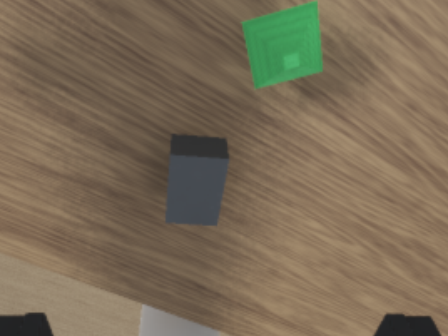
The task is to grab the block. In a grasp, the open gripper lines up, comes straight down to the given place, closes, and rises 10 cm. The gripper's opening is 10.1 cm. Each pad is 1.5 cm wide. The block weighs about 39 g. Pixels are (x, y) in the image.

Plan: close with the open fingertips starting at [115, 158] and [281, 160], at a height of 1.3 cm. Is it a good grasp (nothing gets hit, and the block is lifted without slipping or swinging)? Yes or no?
Yes
